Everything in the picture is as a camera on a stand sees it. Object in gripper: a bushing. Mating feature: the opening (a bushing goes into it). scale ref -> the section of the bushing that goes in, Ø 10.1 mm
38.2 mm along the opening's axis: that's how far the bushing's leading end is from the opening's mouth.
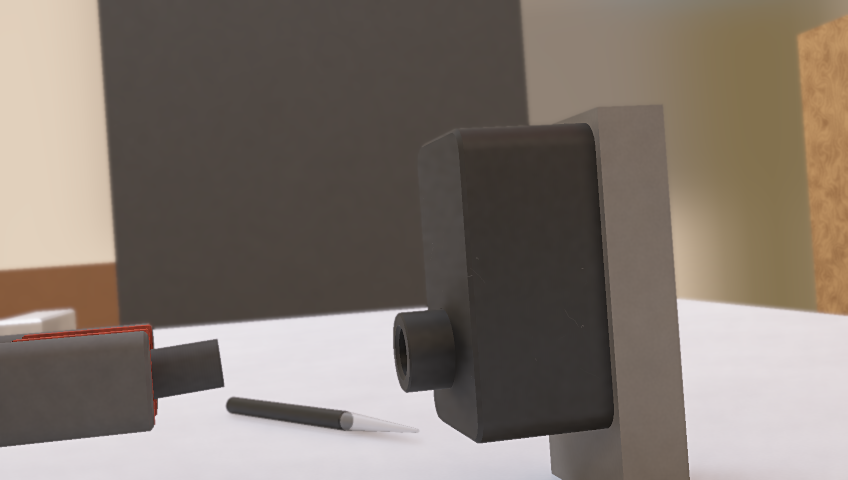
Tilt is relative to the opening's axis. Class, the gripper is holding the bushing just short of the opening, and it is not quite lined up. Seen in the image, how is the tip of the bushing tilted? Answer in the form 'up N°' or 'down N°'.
up 4°
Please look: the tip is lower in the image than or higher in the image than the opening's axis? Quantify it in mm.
1.4 mm higher
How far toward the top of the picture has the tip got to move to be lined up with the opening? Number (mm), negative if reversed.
-1.4
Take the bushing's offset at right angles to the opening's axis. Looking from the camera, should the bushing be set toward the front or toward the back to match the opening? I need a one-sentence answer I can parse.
It should be set toward the back.
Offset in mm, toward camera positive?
2.8 mm
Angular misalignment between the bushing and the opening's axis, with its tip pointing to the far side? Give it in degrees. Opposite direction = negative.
-1
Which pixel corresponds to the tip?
[221, 362]
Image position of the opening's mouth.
[400, 352]
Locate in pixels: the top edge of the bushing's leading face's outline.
[217, 338]
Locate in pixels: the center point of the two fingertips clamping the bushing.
[153, 373]
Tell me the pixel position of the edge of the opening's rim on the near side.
[405, 352]
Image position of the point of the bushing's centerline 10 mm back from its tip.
[171, 371]
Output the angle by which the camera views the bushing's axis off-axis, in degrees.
89
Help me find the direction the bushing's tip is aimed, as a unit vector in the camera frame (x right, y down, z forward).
[0.96, -0.14, 0.22]
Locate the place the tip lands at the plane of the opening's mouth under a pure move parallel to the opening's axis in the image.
[402, 345]
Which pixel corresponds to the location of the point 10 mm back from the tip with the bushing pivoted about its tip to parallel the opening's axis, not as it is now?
[171, 367]
